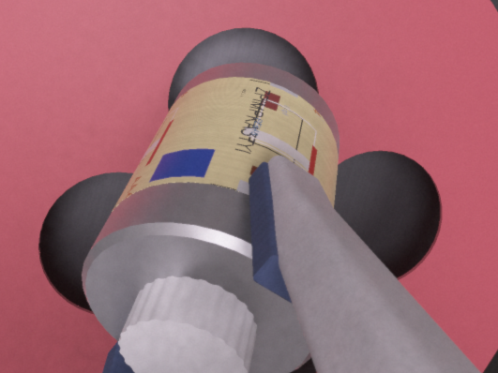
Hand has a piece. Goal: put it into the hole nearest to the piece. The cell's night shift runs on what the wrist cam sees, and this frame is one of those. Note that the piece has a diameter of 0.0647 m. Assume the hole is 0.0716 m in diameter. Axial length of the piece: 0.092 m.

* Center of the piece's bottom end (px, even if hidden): x=254, y=133
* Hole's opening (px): x=245, y=104
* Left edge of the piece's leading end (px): x=178, y=120
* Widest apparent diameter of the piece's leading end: 159 px
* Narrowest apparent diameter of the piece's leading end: 124 px
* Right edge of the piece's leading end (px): x=333, y=147
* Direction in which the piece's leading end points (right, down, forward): [0.20, -0.54, 0.82]
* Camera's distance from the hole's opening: 25.0 cm

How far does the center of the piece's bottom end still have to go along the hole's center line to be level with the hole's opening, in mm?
Can't tell exactly when looking along the axis: roughly 31 to 57 mm. A side view would settle it.
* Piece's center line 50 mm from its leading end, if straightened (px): x=281, y=170
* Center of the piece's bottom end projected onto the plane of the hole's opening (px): x=238, y=112

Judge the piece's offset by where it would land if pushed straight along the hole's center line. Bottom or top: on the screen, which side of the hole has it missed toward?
bottom

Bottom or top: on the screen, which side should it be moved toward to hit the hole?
top

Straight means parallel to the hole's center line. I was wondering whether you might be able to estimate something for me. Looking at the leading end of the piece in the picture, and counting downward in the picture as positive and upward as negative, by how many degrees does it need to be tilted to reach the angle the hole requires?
+24°

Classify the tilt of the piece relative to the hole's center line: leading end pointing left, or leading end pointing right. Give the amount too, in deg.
Right, 19°

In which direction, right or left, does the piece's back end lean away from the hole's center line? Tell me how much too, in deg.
Left, 19°

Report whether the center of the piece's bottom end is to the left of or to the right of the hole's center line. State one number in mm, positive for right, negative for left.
-3.0

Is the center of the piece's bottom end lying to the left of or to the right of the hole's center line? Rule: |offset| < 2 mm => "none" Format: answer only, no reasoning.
Left
